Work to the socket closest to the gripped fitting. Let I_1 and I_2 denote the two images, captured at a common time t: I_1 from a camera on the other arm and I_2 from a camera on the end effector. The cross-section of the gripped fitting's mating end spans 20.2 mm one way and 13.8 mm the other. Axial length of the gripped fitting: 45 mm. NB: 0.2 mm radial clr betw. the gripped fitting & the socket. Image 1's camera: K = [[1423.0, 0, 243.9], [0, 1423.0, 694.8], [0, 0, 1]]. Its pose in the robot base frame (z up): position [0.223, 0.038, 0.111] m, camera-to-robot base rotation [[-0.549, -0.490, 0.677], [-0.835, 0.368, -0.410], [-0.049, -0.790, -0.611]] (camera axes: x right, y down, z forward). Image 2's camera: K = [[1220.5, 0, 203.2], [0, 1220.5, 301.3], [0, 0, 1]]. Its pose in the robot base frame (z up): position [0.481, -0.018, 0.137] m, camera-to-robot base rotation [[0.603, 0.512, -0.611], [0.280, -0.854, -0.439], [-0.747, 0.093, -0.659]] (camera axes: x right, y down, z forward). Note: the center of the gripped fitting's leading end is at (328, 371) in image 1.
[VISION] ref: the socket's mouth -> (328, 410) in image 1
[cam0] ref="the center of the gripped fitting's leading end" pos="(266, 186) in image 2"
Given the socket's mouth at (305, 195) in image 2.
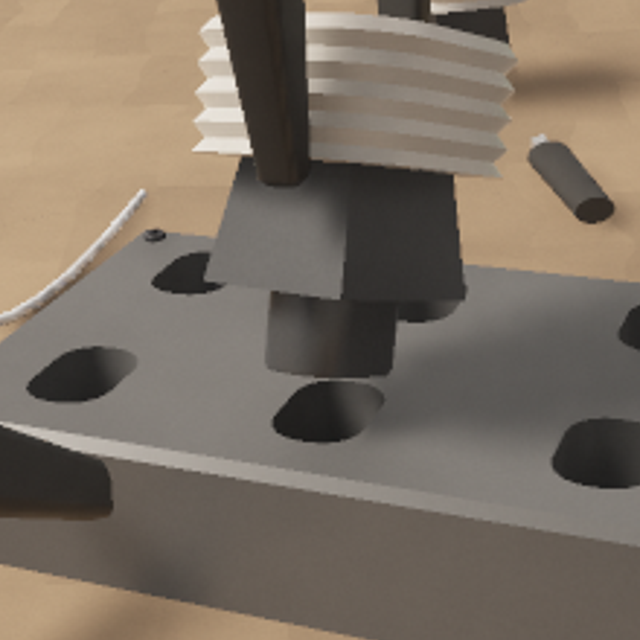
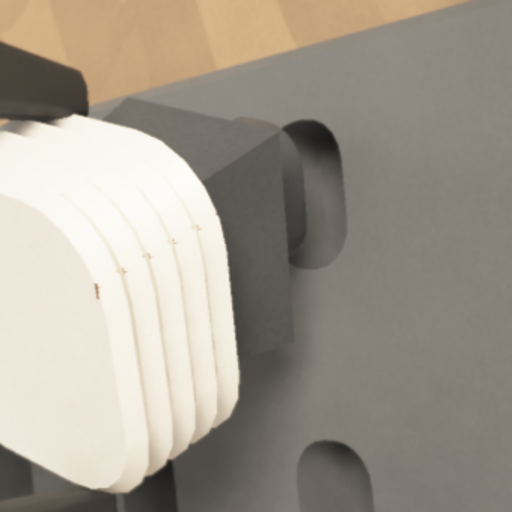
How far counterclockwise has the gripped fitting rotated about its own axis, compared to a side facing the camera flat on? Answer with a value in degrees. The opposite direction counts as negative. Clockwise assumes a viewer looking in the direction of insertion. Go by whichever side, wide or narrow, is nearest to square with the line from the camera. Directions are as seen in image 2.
-34
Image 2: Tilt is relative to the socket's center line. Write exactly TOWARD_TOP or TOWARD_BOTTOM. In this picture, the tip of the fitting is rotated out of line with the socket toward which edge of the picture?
TOWARD_TOP
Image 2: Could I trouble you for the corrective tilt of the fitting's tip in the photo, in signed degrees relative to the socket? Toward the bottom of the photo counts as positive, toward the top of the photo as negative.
+20°
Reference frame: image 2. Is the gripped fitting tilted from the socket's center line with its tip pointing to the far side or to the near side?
far side
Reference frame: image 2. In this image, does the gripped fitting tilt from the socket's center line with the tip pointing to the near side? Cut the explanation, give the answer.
no
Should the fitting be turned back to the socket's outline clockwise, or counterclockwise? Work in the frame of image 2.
counterclockwise
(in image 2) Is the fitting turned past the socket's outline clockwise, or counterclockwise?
clockwise
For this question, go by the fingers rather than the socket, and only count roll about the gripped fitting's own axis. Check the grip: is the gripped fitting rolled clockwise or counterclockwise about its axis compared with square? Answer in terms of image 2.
clockwise
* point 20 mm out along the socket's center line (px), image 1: (327, 279)
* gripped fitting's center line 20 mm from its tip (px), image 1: (342, 226)
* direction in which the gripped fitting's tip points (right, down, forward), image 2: [0.66, -0.42, 0.62]
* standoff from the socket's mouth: 0.0070 m
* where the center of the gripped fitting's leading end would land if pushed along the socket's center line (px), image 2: (302, 185)
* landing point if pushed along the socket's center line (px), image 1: (328, 415)
